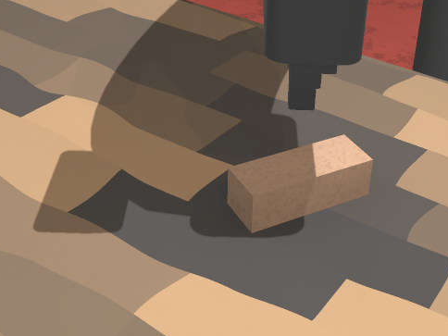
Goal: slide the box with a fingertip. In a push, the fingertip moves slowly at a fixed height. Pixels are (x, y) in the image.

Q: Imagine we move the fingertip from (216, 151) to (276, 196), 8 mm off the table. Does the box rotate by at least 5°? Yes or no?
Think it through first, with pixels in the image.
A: In the image, it goes mostly right.
The center of mass is at (300, 181). Projected to the push's height, it's at (299, 186).
The push's line passes below the center of mass.
Pushing right, below the center of mass, turns it counterclockwise.
Answer: Yes
